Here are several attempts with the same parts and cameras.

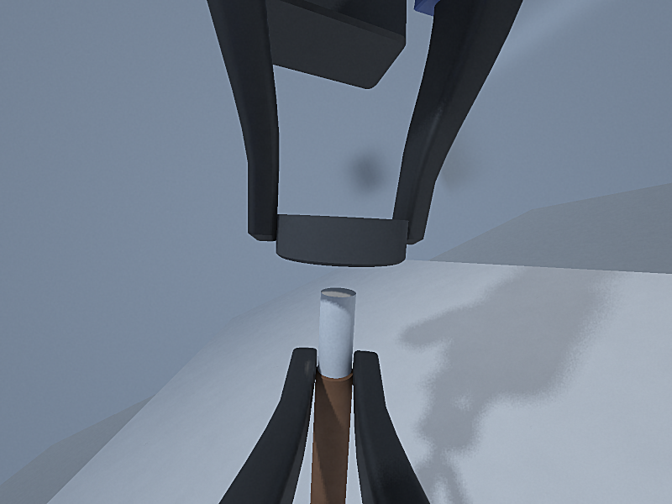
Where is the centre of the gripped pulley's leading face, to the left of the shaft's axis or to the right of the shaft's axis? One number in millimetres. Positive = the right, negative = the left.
0
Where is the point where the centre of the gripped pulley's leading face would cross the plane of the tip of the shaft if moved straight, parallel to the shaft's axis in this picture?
(338, 292)

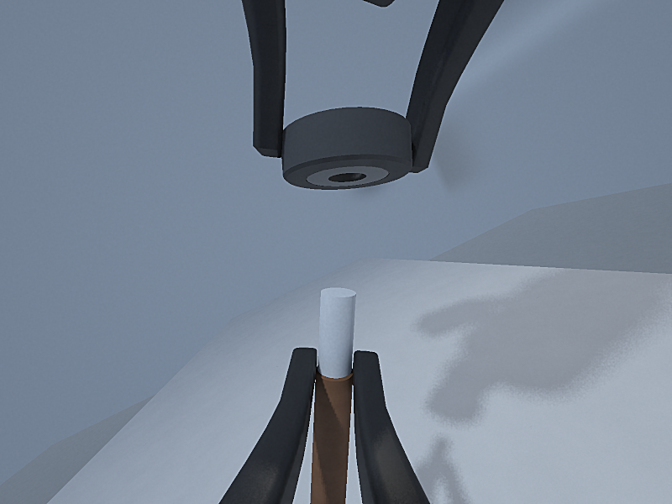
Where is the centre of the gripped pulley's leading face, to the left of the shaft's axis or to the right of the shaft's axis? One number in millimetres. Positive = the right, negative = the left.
1
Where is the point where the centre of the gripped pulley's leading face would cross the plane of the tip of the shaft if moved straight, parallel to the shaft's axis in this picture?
(341, 289)

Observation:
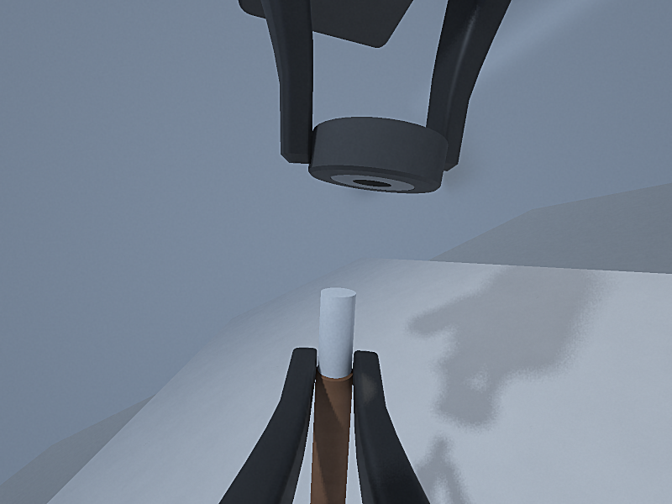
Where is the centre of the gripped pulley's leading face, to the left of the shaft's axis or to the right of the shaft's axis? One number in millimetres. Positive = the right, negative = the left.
8
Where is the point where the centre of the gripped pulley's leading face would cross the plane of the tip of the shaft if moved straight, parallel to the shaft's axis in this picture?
(365, 292)

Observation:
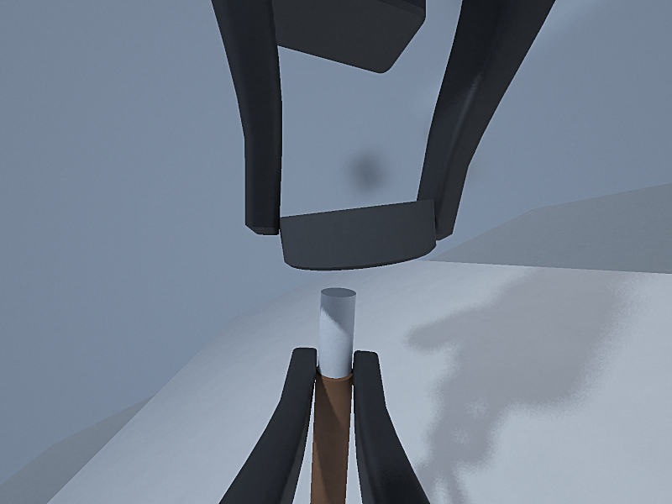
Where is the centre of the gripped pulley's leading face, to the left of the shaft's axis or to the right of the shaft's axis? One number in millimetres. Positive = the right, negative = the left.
5
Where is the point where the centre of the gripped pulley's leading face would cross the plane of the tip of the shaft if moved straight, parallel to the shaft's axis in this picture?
(355, 303)

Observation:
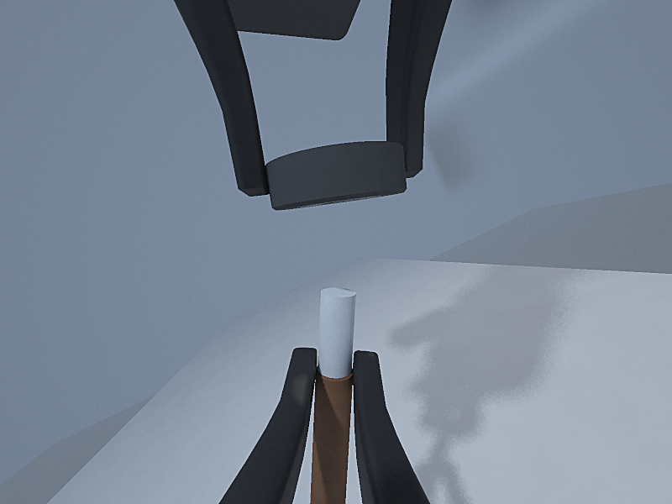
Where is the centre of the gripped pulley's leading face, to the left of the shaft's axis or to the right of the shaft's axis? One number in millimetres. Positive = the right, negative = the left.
-1
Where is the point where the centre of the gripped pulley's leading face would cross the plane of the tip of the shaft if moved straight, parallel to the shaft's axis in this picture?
(334, 293)

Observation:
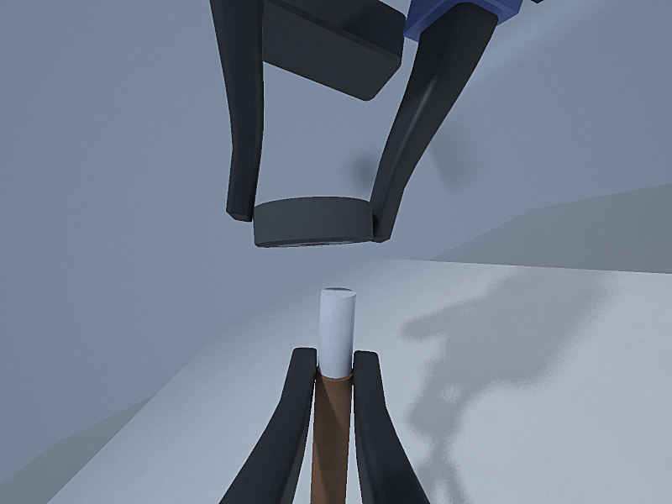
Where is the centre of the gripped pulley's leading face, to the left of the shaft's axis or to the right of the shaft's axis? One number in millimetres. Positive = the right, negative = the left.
-7
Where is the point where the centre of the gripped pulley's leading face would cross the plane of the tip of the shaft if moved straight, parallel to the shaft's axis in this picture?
(313, 285)

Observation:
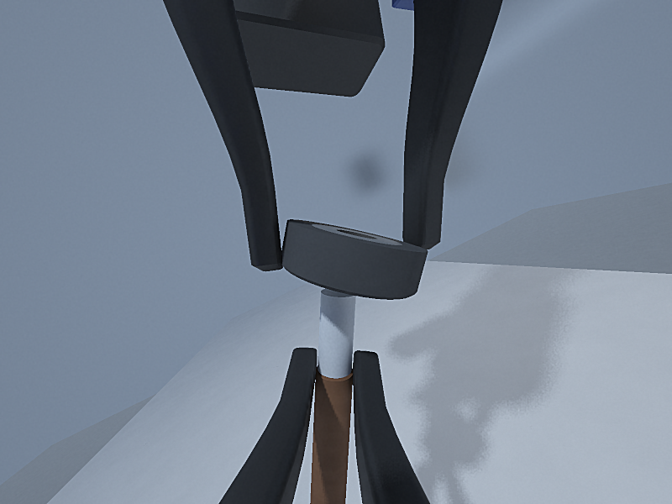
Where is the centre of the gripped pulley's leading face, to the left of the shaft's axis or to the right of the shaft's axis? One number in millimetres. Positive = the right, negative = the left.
2
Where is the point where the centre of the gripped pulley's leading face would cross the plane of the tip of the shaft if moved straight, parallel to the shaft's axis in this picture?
(346, 298)

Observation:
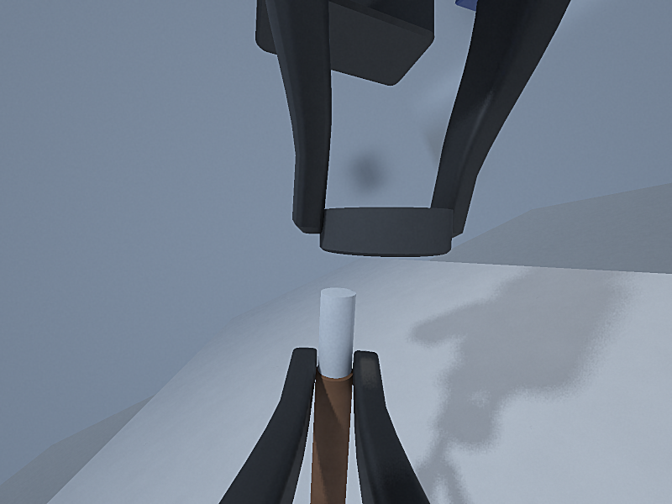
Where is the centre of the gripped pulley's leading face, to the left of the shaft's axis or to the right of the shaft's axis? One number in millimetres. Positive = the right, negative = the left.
12
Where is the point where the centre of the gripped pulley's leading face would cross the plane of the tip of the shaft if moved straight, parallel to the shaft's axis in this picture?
(379, 293)
